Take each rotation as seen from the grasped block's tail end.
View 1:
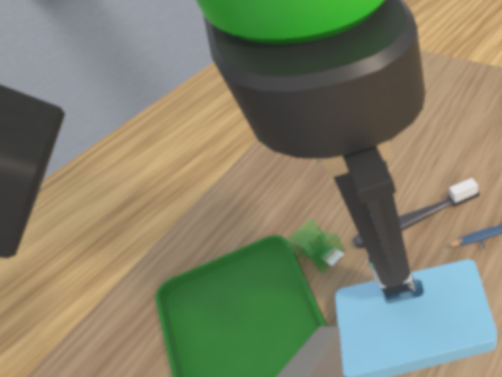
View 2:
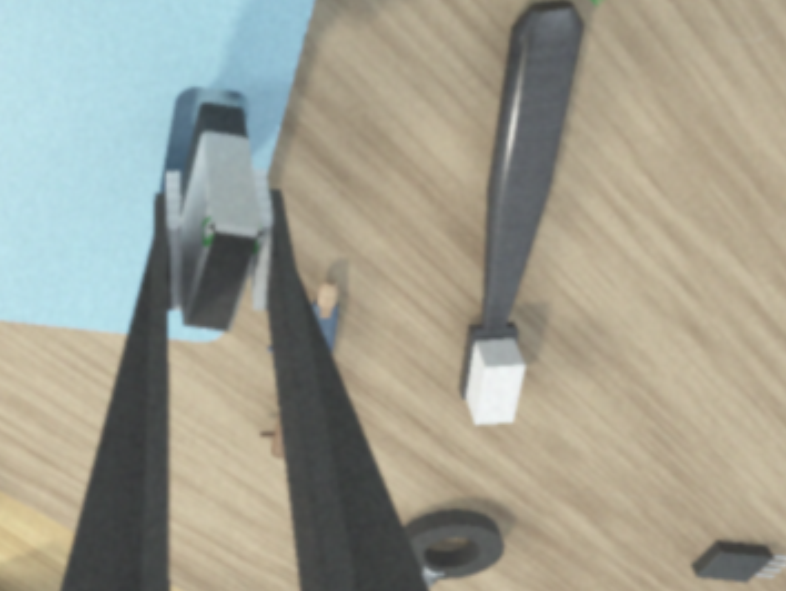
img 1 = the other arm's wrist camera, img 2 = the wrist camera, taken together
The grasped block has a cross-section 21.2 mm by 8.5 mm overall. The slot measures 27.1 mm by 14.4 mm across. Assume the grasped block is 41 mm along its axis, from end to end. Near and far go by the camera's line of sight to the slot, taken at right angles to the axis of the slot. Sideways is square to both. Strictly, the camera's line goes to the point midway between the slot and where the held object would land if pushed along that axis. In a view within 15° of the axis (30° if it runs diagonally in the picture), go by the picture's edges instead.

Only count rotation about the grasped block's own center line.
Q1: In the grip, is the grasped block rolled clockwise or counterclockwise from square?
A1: Clockwise
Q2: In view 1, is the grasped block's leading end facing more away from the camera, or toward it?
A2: Away
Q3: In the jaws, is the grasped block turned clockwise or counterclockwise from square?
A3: Clockwise
